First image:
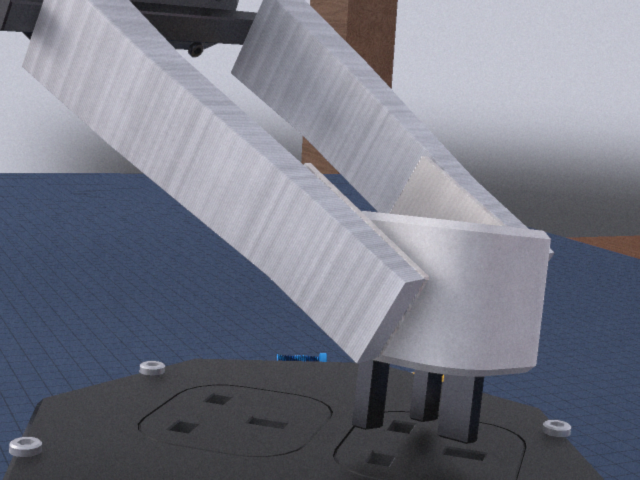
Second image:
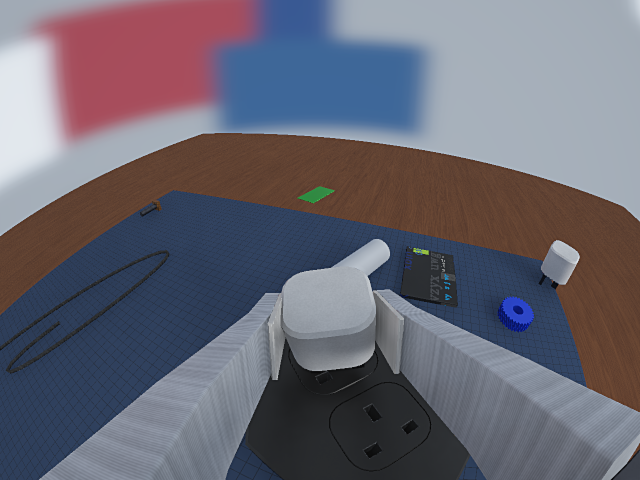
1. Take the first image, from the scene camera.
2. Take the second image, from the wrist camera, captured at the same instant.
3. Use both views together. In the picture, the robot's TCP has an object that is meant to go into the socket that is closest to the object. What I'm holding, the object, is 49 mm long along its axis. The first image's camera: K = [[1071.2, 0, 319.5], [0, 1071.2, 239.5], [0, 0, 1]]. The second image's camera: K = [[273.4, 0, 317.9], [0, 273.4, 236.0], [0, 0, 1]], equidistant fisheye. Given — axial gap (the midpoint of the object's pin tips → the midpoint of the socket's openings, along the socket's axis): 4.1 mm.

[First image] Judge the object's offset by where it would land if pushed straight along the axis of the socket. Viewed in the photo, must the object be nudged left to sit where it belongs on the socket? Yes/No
No

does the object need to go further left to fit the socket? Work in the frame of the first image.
no

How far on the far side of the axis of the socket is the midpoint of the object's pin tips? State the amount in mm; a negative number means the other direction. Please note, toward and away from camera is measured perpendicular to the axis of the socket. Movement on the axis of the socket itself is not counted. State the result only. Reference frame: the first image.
-1

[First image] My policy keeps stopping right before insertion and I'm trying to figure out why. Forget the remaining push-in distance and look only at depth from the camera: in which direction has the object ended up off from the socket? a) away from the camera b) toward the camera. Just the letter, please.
b

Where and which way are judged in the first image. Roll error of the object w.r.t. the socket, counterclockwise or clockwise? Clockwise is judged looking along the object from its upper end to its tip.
clockwise

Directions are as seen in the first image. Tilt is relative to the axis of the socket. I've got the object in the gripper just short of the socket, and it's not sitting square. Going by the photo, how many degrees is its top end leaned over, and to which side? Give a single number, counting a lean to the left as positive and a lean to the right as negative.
-2°

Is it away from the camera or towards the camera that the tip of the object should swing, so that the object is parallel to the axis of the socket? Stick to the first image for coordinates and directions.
away
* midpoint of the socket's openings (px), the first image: (432, 448)
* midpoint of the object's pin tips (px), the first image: (429, 432)
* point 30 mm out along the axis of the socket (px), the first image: (442, 321)
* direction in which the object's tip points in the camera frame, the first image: [-0.11, 0.99, 0.03]
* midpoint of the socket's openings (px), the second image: (333, 356)
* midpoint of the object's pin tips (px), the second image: (336, 353)
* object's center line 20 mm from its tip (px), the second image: (332, 333)
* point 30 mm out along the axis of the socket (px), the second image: (335, 324)
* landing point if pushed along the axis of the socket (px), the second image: (335, 356)
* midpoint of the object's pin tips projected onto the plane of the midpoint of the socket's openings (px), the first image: (428, 449)

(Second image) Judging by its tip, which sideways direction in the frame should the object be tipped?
Left

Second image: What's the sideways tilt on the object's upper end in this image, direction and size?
Left, 8°
